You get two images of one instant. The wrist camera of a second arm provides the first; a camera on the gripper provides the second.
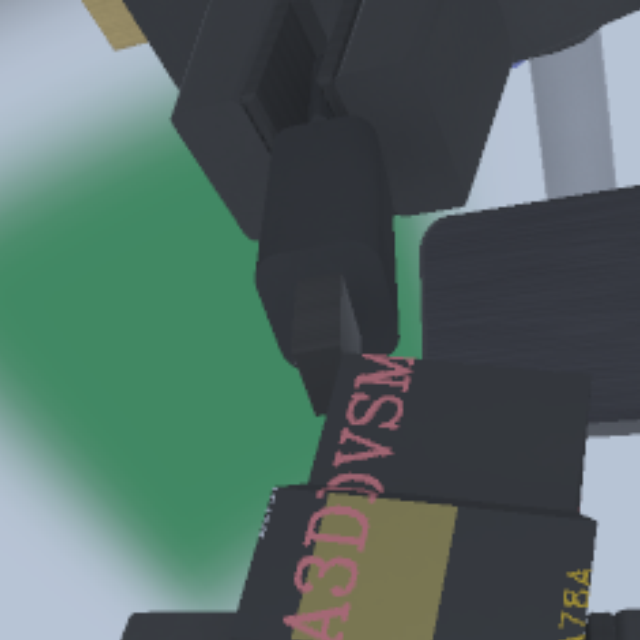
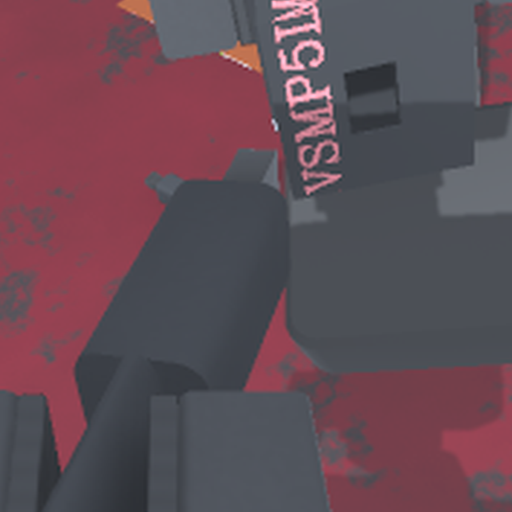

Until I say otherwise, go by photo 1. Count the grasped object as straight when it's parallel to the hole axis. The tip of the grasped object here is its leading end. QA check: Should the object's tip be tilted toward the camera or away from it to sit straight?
The tip should be tilted 18° away from the camera.
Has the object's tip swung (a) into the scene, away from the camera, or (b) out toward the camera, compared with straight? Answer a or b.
b
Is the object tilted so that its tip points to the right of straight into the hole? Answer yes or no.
yes
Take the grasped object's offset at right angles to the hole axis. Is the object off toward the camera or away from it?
toward
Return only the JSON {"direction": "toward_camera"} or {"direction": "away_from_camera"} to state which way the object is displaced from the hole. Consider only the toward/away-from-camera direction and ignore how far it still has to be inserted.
{"direction": "toward_camera"}
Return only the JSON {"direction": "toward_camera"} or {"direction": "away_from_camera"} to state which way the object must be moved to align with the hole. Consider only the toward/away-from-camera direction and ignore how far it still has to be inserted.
{"direction": "away_from_camera"}
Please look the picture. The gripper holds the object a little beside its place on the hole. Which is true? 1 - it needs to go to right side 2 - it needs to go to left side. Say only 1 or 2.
1
